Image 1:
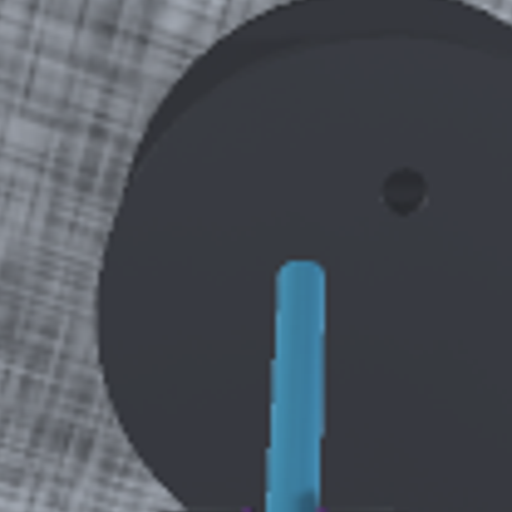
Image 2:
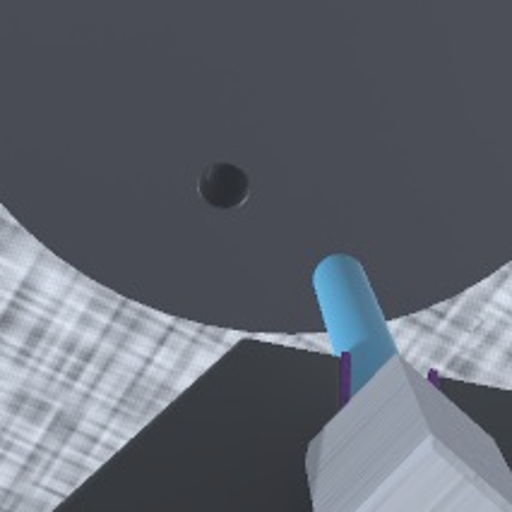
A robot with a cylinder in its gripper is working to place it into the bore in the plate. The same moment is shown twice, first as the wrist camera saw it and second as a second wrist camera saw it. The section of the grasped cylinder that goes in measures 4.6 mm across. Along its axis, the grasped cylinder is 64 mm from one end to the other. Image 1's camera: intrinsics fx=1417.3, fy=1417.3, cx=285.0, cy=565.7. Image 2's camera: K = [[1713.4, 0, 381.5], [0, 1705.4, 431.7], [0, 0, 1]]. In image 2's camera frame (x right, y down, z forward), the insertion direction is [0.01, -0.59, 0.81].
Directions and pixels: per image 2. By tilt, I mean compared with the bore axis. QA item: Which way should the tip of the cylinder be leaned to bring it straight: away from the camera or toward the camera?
The tip should be leaned 19° toward the camera.

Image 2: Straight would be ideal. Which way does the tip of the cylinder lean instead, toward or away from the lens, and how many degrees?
Away from the lens, 19°

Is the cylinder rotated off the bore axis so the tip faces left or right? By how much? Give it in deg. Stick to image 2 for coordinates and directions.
Left, 4 degrees

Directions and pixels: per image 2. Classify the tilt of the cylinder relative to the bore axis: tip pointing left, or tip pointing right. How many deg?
Left, 4 degrees

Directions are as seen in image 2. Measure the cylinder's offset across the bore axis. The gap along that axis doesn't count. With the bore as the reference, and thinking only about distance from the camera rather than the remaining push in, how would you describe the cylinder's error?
Closer to the camera than the target

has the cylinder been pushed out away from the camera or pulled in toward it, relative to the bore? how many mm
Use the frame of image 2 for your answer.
pulled in toward the camera, 2 mm
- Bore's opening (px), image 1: [404, 192]
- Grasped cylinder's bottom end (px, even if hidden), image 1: [302, 275]
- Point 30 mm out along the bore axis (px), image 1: [428, 294]
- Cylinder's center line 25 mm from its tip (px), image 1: [294, 461]
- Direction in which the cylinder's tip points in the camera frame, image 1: [0.03, -0.78, 0.62]
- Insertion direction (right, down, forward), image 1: [0.00, -0.53, 0.85]
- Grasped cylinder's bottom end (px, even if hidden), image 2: [339, 278]
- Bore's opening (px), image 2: [223, 186]
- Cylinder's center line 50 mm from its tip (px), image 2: [403, 456]
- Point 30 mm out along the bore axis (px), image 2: [193, 358]
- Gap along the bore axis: 0.017 m
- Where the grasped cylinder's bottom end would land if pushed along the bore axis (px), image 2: [344, 185]
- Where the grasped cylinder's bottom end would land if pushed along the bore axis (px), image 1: [300, 218]
